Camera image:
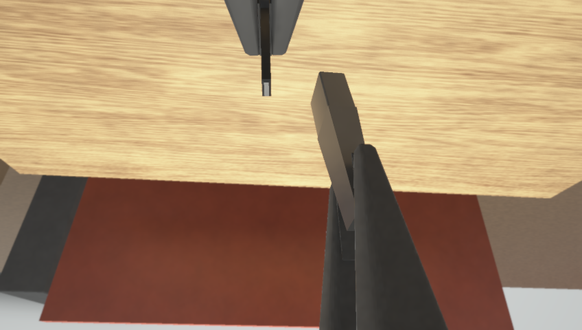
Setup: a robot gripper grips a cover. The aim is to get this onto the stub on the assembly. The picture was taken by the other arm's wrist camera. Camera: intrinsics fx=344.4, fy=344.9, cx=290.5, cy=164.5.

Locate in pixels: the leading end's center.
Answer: (326, 89)
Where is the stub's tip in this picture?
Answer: (266, 89)
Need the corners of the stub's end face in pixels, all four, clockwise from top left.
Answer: (263, 82), (268, 82), (269, 96), (264, 96)
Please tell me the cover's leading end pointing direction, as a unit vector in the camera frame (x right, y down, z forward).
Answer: [-0.11, -0.77, 0.62]
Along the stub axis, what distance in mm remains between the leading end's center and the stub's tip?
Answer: 1.6 mm
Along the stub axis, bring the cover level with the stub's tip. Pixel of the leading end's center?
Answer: (326, 86)
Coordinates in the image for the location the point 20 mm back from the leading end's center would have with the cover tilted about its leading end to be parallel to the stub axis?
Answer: (332, 129)
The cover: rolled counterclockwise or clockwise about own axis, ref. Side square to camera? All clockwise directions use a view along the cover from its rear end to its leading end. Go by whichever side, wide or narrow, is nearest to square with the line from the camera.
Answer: clockwise
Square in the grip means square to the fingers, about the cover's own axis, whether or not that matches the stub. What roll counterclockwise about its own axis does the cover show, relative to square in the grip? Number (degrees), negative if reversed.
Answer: -0.2
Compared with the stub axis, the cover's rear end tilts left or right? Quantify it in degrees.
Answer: 3.8° right
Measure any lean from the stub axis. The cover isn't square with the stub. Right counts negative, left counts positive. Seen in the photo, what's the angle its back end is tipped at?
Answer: -3.8°
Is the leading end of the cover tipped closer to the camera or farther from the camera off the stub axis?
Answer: farther
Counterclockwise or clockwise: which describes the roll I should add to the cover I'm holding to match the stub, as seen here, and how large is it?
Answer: Counterclockwise, 7.7°.
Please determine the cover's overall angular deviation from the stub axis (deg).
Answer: 9.5
